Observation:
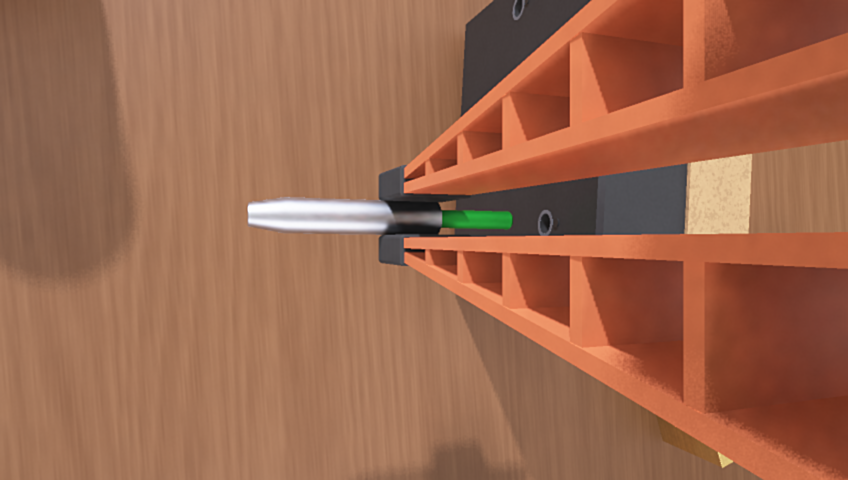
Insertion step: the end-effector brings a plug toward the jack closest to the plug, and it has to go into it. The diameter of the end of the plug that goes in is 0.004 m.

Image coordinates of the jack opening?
(545, 223)

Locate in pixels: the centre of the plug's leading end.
(510, 220)

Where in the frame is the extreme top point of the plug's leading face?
(510, 214)

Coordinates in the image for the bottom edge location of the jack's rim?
(544, 233)

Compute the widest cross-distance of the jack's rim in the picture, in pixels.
20 px

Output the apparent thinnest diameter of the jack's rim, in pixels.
10 px

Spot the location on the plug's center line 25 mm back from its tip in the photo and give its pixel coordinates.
(405, 218)

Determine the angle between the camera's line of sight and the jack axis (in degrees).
60°

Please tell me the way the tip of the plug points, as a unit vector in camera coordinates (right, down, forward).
[0.94, 0.01, 0.33]

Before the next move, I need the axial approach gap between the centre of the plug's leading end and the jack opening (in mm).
8.5 mm

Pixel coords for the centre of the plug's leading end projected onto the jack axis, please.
(511, 221)

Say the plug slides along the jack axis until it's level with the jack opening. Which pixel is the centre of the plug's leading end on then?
(543, 223)

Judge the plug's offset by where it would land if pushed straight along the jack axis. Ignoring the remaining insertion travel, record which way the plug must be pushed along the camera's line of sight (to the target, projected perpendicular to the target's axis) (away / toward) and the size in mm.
Toward, 0.8 mm

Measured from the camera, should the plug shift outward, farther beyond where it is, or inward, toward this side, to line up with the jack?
Inward

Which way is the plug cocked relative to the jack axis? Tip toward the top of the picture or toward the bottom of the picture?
Up

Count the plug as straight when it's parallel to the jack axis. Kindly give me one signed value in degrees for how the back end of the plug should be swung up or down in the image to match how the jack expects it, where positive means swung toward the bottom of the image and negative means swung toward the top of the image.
-3°

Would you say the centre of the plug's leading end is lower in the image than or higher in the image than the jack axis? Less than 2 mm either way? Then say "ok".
ok

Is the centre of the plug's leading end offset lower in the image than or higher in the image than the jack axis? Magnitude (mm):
Higher, 0.1 mm
